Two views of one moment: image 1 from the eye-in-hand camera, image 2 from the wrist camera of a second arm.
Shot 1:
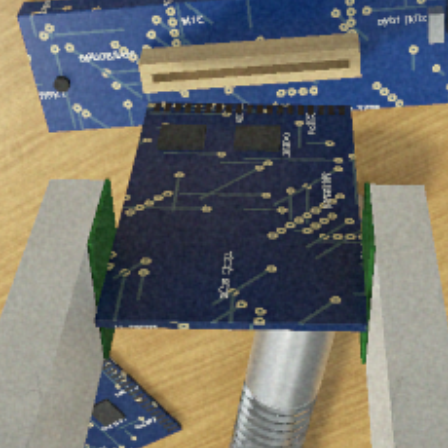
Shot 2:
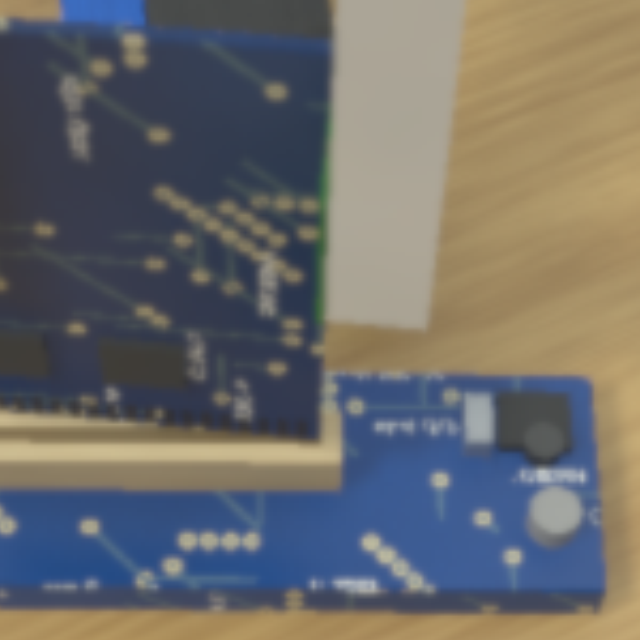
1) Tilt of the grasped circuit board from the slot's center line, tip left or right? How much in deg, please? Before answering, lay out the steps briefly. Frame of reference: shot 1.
Tip at (249, 106)
50 mm back along its center line: (236, 268)
If it were straight, that would be at (239, 268)
The difference has a component of 3.2 px left
At about 6.37 px/mm, that's 3.2 / 6.37 = 0.5 mm
Its tail end leans asin(0.5 / 50) = 1° that way, so its tip points right
Answer: 1° right

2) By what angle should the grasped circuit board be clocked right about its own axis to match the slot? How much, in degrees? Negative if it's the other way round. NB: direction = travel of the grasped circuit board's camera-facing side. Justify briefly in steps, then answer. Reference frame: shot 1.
Across its tip, its midline runs from (149, 105) to (350, 108)
Matched to the slot, that would run from (150, 113) to (350, 99)
So it's rolled about 6° right
Answer: -6

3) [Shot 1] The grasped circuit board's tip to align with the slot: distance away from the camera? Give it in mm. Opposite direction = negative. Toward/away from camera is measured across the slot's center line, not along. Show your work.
Shot 1: tip at (249, 106), slot at (250, 71)
Shot 2: tip at (133, 417), slot at (139, 435)
Let g be the gap along the axis, d the offset away from shot 1's camera, and s the offset to the right in shot 1
s ≈ 0.4 mm
In shot 1 it looks 7.0 mm out along the axis: 0.48 g + 0.88 d = 7.0
In shot 2 it looks 1.9 mm out along the axis: 0.48 g - 0.84 d - 0.26 s = 1.9
Solving: g = 9.3 mm, d = 2.9 mm
Answer: -2.9
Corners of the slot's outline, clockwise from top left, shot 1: (150, 73), (349, 59), (349, 68), (152, 82)
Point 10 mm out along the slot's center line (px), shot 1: (248, 95)
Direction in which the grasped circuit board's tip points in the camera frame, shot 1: [0.00, -0.62, 0.79]
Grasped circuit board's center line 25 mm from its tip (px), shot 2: (116, 289)
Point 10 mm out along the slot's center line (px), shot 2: (134, 390)
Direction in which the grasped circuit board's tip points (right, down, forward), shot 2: [0.00, 0.41, 0.91]
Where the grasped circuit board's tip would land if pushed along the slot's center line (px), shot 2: (138, 458)
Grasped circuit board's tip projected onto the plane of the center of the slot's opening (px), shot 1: (251, 83)
